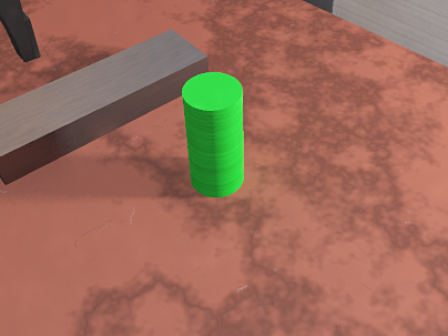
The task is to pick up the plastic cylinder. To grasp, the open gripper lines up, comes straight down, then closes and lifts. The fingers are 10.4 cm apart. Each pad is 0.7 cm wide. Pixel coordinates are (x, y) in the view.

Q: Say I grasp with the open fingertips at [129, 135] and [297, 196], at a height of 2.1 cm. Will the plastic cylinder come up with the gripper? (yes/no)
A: yes
